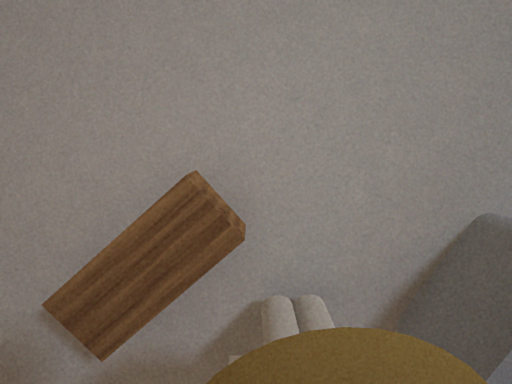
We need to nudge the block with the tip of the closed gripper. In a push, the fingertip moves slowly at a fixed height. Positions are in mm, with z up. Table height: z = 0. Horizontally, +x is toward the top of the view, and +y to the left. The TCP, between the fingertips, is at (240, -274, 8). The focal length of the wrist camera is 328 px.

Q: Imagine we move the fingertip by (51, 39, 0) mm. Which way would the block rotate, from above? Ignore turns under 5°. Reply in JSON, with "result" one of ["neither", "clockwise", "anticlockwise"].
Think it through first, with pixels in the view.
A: The push goes from (292, 306) to (202, 193).
In the view, it goes mostly up.
The center of mass is at (151, 261).
The push's line passes right of the center of mass.
Pushing up, right of the center of mass, turns it counterclockwise.
Answer: {"result": "anticlockwise"}
